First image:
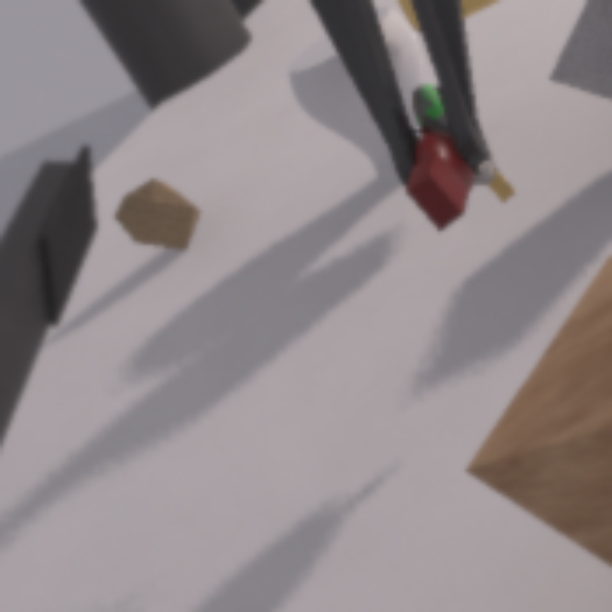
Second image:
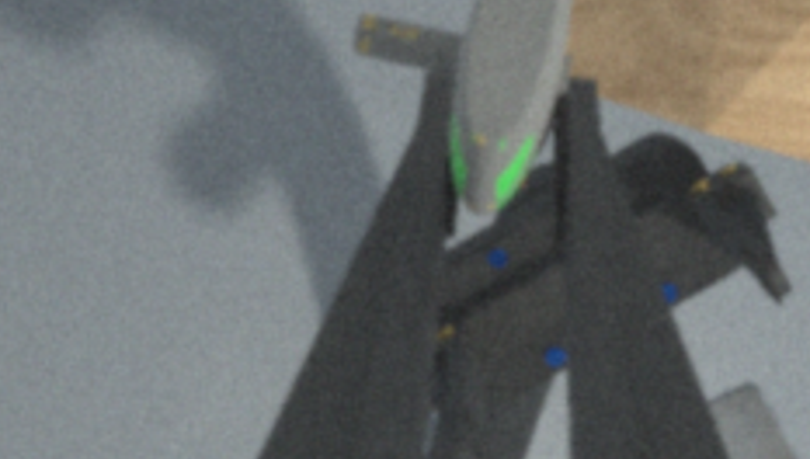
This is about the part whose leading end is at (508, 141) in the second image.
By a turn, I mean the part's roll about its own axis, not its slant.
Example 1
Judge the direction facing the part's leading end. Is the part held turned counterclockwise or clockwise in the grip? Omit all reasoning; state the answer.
counterclockwise
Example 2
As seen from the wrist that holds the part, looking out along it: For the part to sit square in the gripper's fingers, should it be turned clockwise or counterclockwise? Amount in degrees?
counterclockwise, 10.6 deg
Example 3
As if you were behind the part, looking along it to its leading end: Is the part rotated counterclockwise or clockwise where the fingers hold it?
clockwise
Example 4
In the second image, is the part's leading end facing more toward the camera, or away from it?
away
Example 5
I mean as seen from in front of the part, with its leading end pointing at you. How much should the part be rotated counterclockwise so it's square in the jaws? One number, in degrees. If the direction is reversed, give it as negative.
-10.6
